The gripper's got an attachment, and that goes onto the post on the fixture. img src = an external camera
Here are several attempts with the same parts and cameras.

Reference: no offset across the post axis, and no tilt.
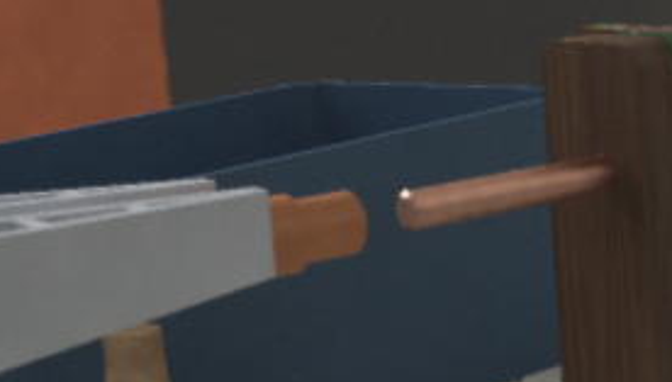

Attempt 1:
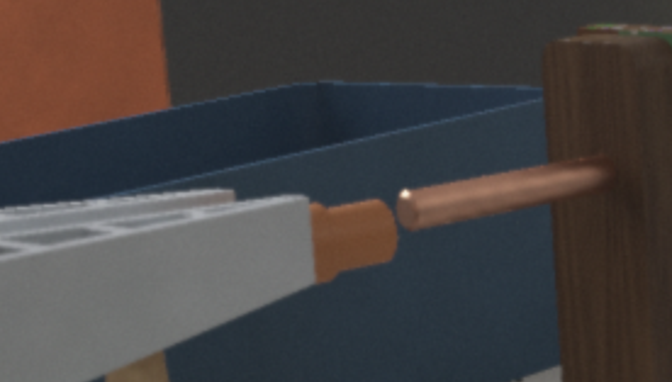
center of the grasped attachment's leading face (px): (381, 230)
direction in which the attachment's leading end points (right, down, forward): [0.86, -0.22, 0.47]
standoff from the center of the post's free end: 6.7 mm

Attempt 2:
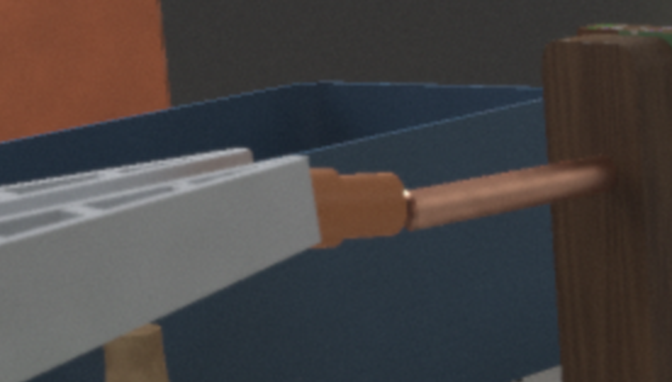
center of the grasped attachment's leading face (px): (392, 203)
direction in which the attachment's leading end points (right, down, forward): [0.88, -0.12, 0.46]
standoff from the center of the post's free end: 2.6 mm
